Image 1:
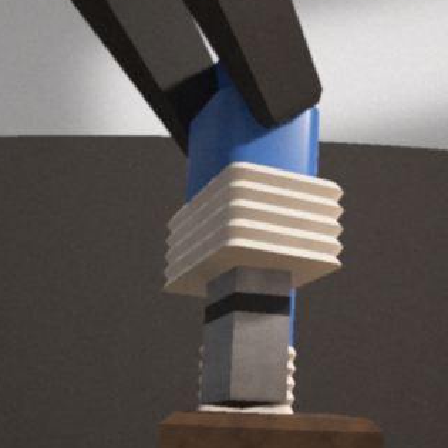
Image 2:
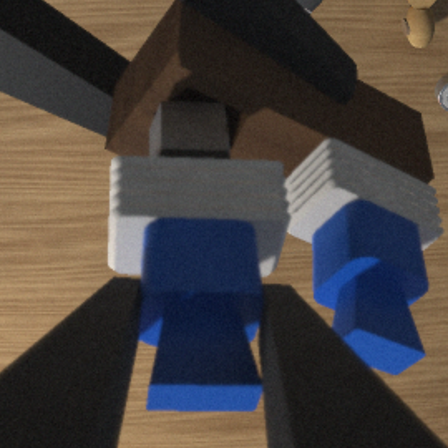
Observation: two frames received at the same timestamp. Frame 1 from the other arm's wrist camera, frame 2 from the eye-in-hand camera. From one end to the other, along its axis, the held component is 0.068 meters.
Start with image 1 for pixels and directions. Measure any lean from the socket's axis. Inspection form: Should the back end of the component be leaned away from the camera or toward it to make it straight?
The back end should be leaned 5° toward the camera.
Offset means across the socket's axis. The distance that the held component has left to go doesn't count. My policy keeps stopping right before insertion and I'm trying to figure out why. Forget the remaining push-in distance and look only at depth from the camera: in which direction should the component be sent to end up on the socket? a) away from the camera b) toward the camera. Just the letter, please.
a
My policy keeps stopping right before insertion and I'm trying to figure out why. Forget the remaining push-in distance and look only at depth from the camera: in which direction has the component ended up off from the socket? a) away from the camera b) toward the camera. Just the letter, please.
b
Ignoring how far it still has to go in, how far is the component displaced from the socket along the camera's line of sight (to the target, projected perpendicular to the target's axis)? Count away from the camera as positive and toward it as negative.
-4 mm
